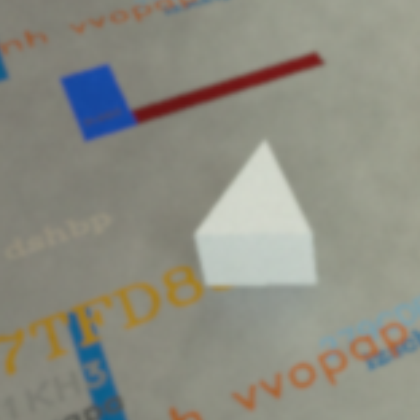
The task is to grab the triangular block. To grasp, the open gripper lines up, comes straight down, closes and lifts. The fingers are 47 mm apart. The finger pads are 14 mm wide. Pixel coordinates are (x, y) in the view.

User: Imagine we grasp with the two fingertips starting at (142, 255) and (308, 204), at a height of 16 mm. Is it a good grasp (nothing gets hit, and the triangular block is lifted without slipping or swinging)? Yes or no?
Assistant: Yes
